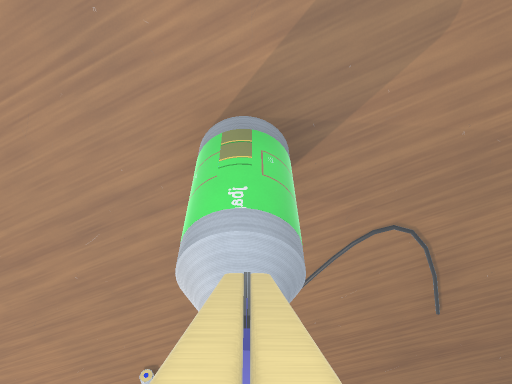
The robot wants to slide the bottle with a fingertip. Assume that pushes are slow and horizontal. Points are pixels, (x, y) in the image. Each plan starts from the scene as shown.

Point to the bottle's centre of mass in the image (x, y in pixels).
[242, 217]

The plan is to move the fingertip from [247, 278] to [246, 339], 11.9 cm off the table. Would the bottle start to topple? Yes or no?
Yes

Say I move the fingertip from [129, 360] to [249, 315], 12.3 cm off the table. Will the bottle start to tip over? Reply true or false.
true
